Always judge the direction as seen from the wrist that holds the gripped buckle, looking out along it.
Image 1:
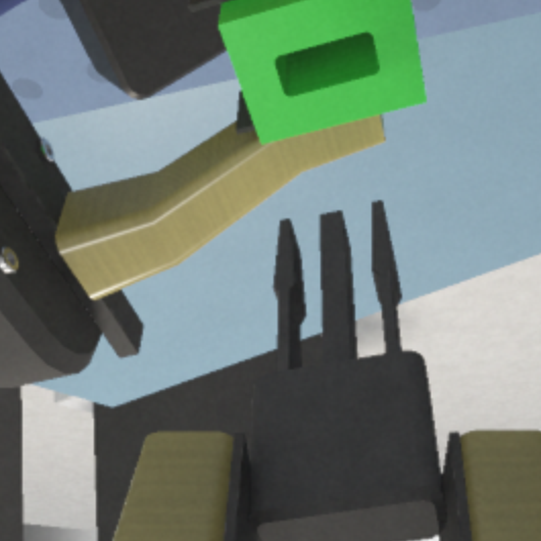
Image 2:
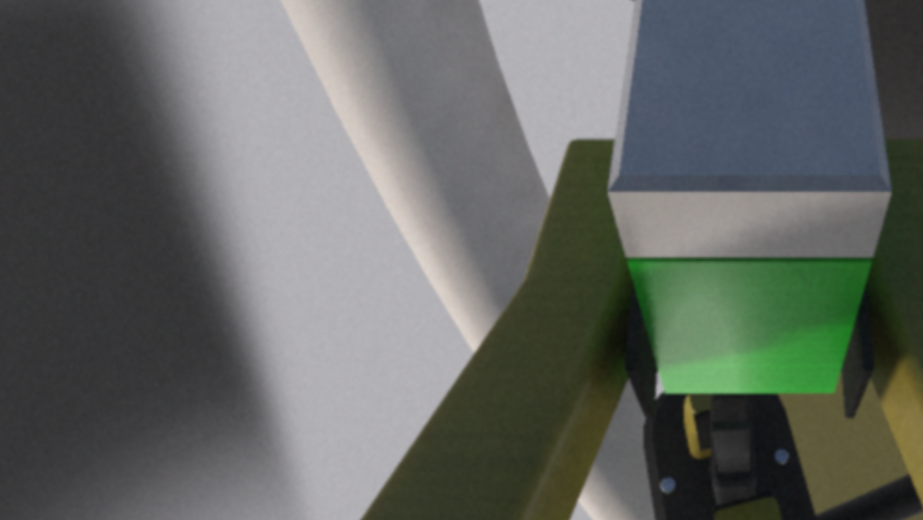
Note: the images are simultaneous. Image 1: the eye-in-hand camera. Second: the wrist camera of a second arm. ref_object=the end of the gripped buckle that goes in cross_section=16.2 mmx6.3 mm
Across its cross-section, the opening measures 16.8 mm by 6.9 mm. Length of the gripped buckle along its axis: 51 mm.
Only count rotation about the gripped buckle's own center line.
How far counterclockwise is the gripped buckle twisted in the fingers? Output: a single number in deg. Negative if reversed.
+11.2

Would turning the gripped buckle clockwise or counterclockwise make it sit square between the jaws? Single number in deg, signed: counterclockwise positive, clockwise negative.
-11.2
